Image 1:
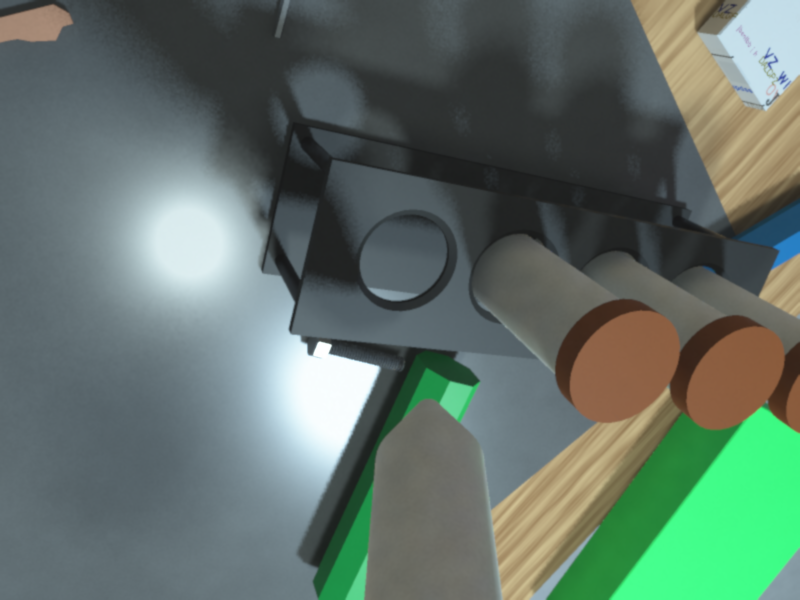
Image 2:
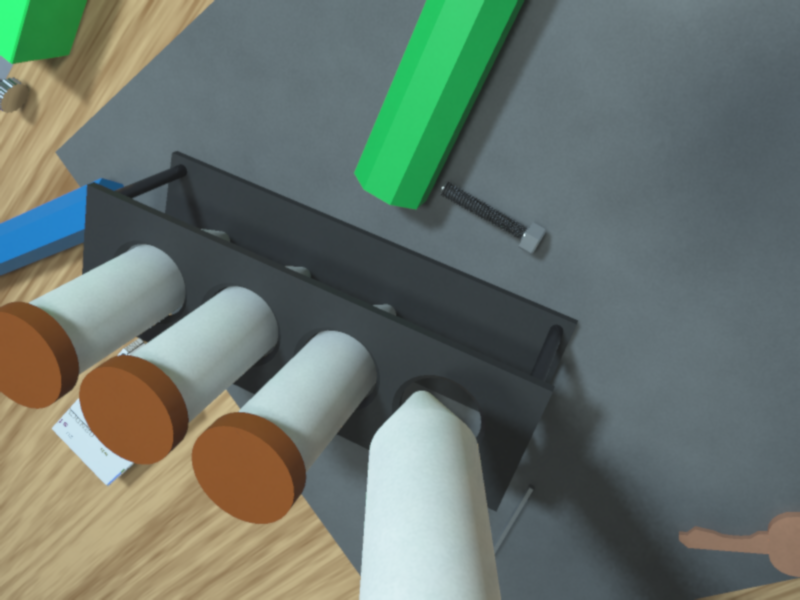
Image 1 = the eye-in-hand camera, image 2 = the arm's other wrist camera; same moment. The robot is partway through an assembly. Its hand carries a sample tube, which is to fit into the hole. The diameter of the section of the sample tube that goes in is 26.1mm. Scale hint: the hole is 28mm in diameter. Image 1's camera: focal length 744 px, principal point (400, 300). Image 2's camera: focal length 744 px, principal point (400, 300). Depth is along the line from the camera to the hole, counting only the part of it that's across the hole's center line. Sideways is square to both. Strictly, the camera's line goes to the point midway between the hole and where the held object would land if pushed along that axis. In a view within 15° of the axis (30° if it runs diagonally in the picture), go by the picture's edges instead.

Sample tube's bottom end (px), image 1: (428, 409)
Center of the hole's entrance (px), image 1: (407, 261)
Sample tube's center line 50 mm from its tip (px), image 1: (431, 543)
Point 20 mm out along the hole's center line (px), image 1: (432, 288)
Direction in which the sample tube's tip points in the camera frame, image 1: [0.02, -0.42, 0.91]
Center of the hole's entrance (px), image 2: (437, 418)
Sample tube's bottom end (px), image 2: (421, 401)
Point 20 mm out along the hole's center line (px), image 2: (417, 453)
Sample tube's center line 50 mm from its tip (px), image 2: (427, 534)
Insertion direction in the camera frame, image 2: [0.35, -0.40, 0.85]
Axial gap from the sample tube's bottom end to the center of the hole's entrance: 34.2 mm
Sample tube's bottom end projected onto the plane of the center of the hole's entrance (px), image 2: (458, 343)
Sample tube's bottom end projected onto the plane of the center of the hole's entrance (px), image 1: (388, 350)
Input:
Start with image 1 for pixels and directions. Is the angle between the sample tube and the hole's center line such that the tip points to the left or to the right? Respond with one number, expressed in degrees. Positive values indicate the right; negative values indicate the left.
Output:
+17
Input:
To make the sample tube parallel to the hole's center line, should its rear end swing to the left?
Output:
No
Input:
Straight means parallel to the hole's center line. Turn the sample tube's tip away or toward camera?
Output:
toward
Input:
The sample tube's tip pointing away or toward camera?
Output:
away
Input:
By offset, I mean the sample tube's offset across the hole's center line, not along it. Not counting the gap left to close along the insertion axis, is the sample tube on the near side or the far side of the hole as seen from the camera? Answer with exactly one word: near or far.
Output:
far
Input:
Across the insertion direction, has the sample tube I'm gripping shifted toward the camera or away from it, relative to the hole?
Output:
It has shifted away from the camera.
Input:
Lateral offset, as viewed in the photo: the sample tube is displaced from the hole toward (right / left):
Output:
Left
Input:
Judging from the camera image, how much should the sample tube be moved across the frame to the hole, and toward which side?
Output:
21.1 mm toward the right
